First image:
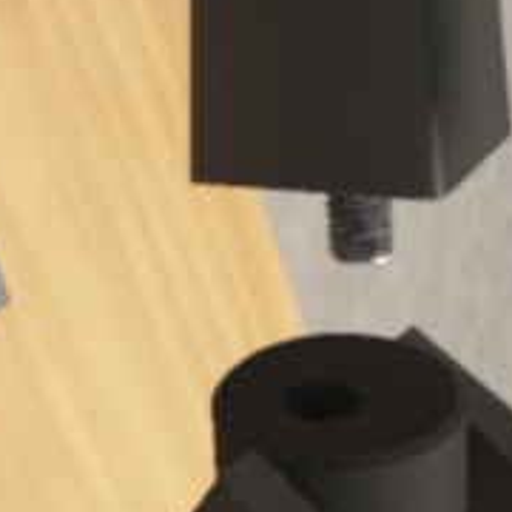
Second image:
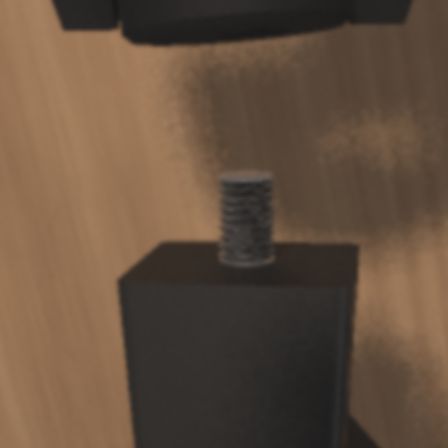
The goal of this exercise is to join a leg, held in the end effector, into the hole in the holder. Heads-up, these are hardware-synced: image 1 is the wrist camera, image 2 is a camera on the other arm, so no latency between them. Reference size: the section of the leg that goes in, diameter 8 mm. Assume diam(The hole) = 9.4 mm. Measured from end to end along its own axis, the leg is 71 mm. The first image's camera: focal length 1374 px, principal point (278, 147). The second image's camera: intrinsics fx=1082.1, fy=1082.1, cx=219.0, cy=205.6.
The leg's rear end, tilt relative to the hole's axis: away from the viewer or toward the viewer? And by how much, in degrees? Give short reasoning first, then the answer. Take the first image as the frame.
If it were straight, the leg would be seen about 65° from end-on
It's seen about 71° from end-on
Its rear end leans 71 - 65 = 6° away from the viewer, so its tip points toward the viewer
Answer: 6 degrees away
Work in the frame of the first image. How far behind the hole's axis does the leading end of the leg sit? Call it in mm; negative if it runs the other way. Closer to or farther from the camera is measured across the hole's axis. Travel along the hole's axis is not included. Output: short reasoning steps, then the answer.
The first image: tip at (361, 254), hole at (323, 397)
The second image: tip at (246, 173), hole at (256, 33)
Let g be the gap along the axis, d the offset away from the first image's camera, and s the offset to the right in the first image
s ≈ 5.0 mm
In the first image it looks 16.5 mm out along the axis: 0.86 g + 0.52 d - 0.01 s = 16.5
In the second image it looks -2.9 mm across the axis (right is positive): -0.87 d - 0.49 s = -2.9
Solving: g = 18.9 mm, d = 0.5 mm
Answer: 0.5
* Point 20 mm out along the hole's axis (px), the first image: (319, 249)
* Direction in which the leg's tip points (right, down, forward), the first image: [0.06, 0.96, 0.26]
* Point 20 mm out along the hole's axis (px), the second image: (268, 177)
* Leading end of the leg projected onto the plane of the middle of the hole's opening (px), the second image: (234, 32)
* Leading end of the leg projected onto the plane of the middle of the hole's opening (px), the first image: (363, 394)
